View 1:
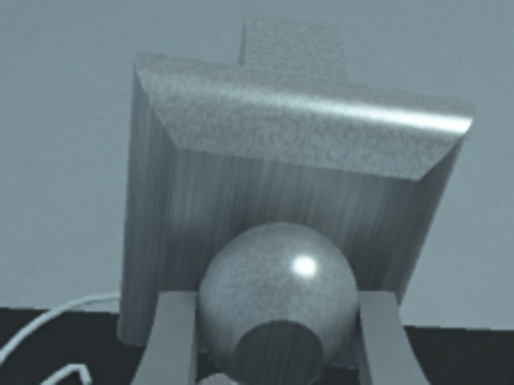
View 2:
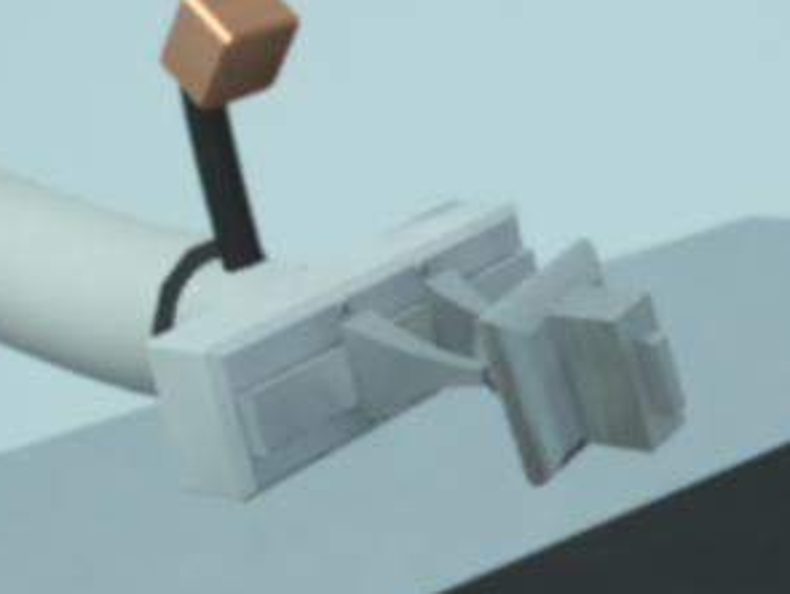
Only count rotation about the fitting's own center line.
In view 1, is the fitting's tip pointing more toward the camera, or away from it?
away
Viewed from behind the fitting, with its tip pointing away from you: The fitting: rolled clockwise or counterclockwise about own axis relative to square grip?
clockwise
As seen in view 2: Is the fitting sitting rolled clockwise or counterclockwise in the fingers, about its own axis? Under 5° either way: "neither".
counterclockwise
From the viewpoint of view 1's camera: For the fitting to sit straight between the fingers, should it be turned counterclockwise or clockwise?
counterclockwise
